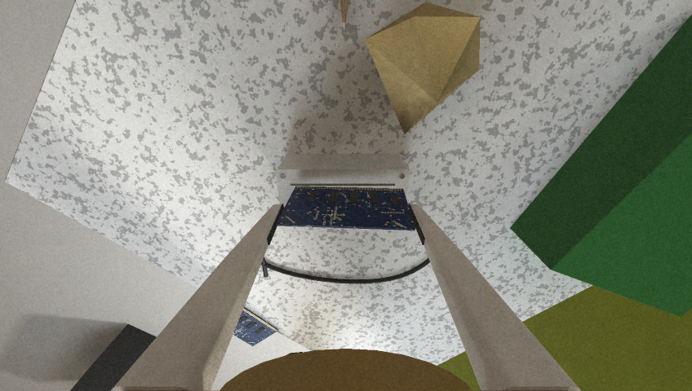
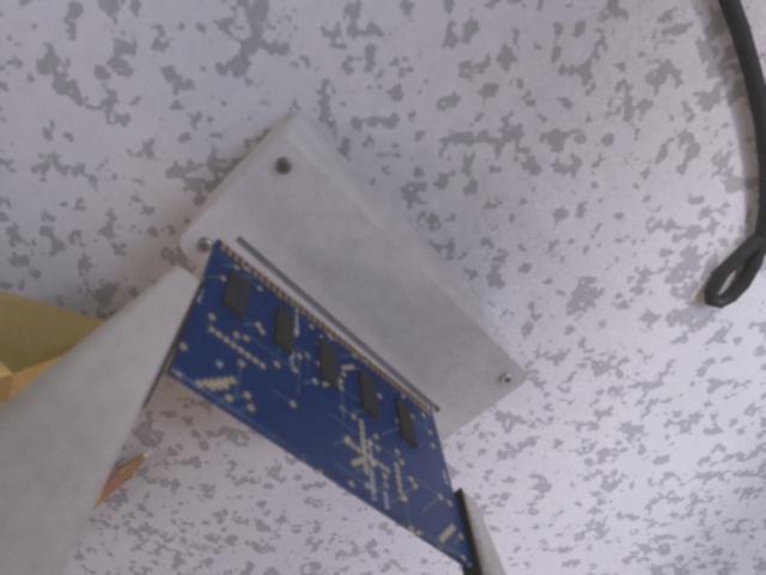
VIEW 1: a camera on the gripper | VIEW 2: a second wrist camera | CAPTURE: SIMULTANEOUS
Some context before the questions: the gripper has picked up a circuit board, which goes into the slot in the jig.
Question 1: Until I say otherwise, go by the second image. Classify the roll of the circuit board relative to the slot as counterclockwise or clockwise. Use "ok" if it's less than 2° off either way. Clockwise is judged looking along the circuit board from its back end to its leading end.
ok

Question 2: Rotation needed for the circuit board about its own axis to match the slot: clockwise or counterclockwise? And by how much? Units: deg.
0°

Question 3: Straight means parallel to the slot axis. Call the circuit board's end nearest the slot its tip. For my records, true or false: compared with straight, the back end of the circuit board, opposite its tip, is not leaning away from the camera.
False

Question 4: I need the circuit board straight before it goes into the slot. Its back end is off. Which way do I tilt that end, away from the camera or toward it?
Toward the camera.

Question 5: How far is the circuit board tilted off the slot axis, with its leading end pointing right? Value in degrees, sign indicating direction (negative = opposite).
-3

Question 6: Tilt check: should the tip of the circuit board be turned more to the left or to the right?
right

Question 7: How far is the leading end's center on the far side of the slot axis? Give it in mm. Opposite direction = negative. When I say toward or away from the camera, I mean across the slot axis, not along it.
-3

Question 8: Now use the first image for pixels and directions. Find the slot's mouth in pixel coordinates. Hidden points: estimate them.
x=342, y=184

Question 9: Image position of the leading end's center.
x=348, y=188

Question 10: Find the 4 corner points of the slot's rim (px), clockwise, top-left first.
x=292, y=183, x=393, y=183, x=393, y=185, x=292, y=185

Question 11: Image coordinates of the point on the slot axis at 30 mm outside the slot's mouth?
x=342, y=203

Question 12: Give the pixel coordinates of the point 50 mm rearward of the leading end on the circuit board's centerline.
x=344, y=226

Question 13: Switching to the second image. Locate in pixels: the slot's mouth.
x=347, y=332

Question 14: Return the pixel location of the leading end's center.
x=334, y=334

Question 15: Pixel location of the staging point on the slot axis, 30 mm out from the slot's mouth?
x=347, y=400

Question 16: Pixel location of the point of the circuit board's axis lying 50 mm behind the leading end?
x=342, y=481

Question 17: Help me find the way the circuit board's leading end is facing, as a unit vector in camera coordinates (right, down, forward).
[-0.09, -0.49, 0.87]

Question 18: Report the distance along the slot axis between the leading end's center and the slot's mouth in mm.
6 mm

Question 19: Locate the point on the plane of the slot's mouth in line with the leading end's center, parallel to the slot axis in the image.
x=334, y=322

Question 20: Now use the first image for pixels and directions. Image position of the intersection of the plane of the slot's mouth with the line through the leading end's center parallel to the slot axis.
x=348, y=184
